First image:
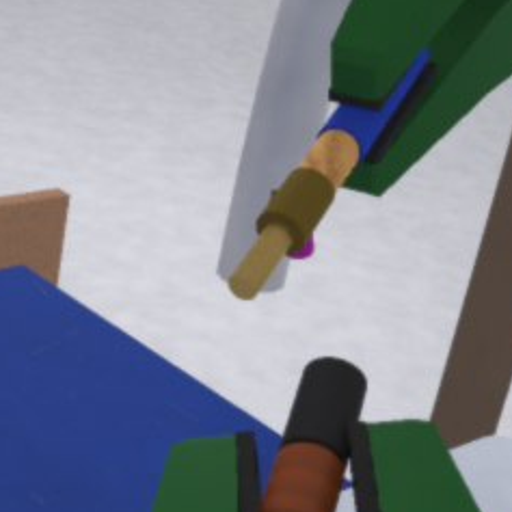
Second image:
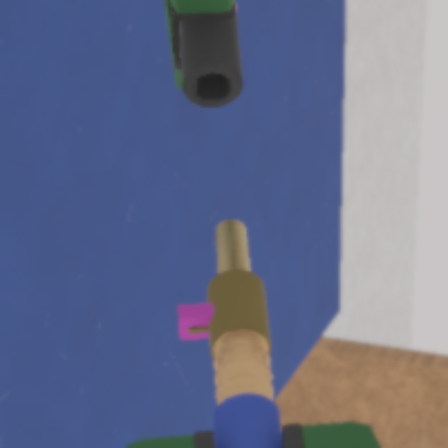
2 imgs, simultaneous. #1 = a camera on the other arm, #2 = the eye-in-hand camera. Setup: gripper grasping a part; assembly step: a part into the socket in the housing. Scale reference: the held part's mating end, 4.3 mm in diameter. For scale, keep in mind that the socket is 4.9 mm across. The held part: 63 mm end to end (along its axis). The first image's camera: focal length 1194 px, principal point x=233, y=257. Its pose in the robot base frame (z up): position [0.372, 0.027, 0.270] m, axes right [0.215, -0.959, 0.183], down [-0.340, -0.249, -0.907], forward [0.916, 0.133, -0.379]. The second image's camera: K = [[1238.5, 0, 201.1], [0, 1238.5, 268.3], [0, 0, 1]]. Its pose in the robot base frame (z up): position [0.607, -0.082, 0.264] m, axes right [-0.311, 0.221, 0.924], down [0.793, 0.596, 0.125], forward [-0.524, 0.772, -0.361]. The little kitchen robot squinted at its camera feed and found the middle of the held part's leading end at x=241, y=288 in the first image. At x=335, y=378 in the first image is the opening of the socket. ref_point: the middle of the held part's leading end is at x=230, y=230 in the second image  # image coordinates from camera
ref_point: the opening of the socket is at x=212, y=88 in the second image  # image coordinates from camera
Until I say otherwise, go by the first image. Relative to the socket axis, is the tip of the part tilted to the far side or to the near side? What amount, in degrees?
3° to the far side

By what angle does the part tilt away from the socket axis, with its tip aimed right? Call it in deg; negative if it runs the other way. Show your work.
Tip at x=241, y=288
30 mm back along its center line: x=330, y=160
If it were straight, that would be at x=294, y=155
The difference has a component of 36.1 px right
At about 6.74 px/mm, that's 36.1 / 6.74 = 5.4 mm
Its tail end leans asin(5.4 / 30) = 10° that way, so its tip points left
Answer: -10
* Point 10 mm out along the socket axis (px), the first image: x=351, y=321
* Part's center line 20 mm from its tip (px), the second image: x=239, y=333
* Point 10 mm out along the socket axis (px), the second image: x=216, y=142
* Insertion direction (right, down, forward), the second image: [-0.04, -0.78, 0.62]
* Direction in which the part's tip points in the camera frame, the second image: [-0.04, -0.66, 0.75]
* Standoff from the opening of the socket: 12.1 mm
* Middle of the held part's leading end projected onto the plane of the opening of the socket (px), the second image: x=225, y=165
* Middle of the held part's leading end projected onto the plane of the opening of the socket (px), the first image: x=216, y=353

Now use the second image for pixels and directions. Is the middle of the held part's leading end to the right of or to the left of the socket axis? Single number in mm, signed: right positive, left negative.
1.0
